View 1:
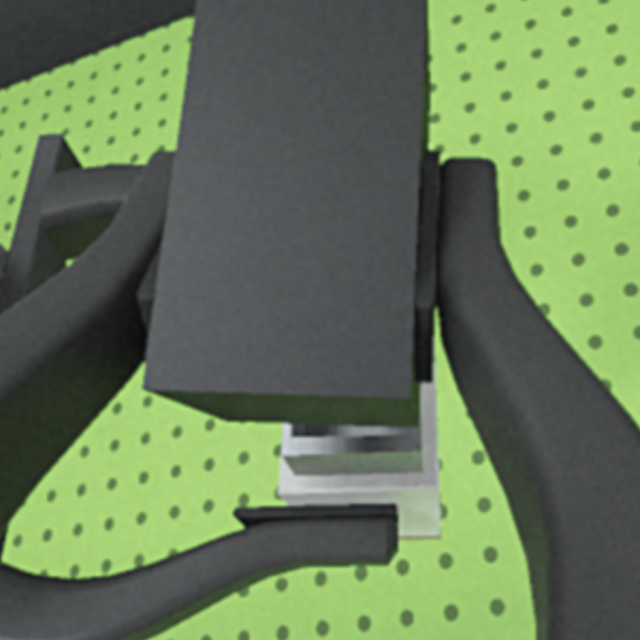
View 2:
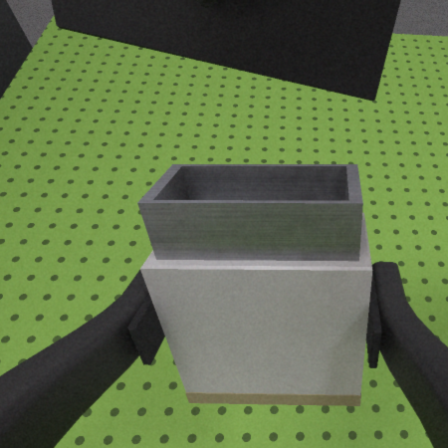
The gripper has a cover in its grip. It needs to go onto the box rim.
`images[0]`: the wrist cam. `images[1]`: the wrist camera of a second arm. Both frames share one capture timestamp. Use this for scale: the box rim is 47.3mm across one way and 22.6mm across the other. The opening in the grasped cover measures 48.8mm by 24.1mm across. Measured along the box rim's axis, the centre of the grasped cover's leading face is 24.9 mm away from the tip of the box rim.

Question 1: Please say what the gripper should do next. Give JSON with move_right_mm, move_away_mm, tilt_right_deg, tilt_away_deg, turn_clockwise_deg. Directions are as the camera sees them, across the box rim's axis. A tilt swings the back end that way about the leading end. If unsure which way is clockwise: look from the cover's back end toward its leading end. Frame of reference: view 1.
{"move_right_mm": 0.4, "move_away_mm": -0.6, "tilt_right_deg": 3, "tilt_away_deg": 11, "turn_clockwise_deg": -3}
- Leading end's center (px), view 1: [335, 248]
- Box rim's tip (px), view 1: [354, 318]
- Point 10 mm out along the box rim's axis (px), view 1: [348, 294]
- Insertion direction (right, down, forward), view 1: [0.02, 0.49, 0.87]
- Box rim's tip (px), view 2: [257, 181]
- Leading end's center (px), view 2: [240, 55]
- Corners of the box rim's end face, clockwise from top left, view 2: [172, 164], [357, 164], [363, 203], [137, 202]
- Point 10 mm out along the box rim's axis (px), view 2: [252, 136]
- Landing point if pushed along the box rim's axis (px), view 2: [255, 182]
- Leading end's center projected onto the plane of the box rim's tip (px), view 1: [351, 316]
